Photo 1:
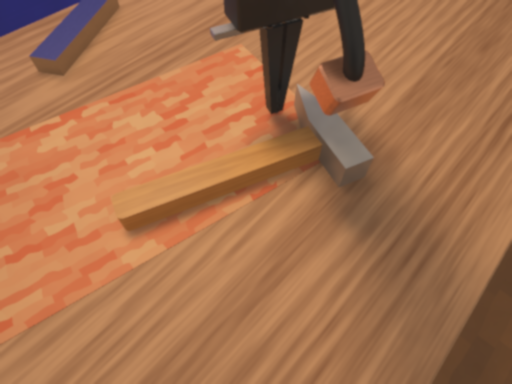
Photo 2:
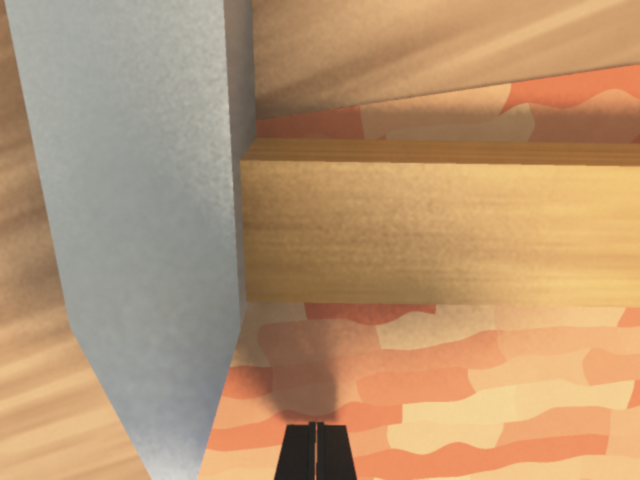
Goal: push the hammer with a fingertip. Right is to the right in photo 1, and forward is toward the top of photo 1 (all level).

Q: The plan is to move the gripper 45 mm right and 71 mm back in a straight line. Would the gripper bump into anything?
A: Yes.
